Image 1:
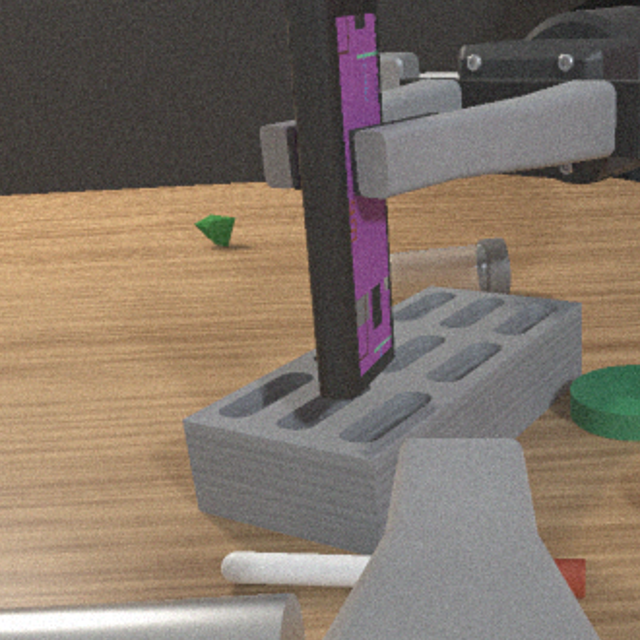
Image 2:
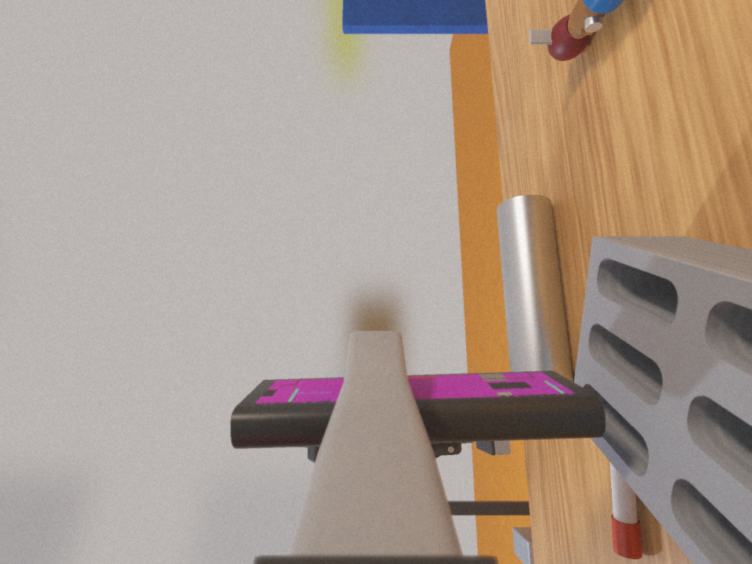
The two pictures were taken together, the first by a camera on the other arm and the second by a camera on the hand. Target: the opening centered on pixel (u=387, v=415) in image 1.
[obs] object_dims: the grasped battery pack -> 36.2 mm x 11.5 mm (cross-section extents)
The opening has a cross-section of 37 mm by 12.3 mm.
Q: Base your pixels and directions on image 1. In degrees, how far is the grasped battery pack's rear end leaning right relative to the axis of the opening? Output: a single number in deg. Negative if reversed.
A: 2
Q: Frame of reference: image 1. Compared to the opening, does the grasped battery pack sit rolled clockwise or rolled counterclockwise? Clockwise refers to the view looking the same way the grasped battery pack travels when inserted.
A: counterclockwise
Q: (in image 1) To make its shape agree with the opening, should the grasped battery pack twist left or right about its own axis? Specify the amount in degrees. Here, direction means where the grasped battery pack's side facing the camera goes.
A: left, 13°
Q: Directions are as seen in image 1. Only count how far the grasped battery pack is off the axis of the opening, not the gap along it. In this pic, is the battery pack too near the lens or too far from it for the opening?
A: Too far
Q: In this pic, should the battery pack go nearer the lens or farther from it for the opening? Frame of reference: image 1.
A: Nearer
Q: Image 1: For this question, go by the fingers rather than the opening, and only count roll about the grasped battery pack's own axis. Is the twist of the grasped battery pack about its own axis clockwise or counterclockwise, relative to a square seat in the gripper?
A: counterclockwise
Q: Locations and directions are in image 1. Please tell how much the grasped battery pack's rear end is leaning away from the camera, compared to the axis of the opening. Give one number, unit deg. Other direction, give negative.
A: -1
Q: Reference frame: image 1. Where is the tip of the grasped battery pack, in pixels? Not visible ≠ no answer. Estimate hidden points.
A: (359, 375)
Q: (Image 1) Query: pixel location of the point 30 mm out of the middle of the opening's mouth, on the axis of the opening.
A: (378, 314)
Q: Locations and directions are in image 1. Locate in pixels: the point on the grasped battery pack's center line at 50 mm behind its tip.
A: (346, 197)
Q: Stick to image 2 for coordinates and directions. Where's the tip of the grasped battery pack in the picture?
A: (574, 400)
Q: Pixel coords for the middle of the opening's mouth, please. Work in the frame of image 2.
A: (610, 424)
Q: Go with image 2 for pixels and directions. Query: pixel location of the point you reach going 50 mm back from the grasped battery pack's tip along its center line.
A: (409, 405)
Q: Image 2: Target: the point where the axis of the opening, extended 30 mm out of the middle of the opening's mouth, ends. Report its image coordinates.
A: (512, 424)
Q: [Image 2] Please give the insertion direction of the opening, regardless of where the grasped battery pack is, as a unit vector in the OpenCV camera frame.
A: [1.00, 0.00, 0.00]
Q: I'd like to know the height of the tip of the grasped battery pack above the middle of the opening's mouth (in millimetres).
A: 11.6 mm
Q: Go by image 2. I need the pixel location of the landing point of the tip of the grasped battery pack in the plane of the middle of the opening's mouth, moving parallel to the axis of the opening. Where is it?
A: (612, 400)
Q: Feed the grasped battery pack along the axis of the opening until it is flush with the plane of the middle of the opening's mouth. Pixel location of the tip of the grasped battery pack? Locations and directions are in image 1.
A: (362, 412)
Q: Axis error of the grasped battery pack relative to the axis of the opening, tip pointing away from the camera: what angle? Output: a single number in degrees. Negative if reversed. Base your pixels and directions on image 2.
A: -1
